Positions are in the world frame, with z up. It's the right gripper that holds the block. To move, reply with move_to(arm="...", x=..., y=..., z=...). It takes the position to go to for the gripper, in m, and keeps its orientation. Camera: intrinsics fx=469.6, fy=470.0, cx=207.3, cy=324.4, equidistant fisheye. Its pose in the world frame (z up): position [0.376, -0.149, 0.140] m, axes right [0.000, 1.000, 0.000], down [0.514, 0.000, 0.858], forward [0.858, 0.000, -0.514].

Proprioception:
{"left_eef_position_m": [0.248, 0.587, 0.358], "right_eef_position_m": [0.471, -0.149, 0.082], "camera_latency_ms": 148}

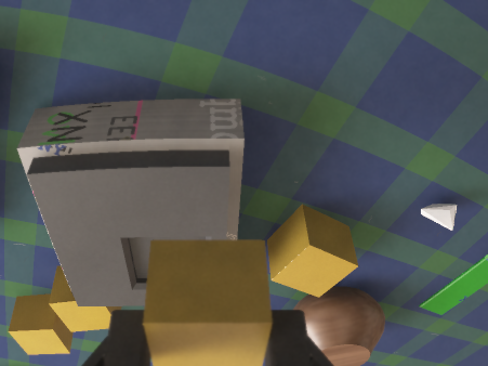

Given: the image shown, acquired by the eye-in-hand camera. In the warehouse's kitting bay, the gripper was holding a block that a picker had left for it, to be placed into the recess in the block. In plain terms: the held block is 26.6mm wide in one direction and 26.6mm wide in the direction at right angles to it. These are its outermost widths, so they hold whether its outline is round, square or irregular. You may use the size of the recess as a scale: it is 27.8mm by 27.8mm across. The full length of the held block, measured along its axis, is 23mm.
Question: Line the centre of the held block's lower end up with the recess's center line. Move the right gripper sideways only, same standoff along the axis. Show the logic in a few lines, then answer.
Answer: Now at [0.471, -0.149, 0.082]
Move by [0.042, -0.015, 0.000]
x: 0.471 + 0.042 = 0.513
y: -0.149 - 0.015 = -0.164
z: 0.082 + 0.000 = 0.082
So: move_to(arm="right", x=0.513, y=-0.164, z=0.082)
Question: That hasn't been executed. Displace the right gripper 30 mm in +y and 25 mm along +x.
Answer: move_to(arm="right", x=0.496, y=-0.119, z=0.082)
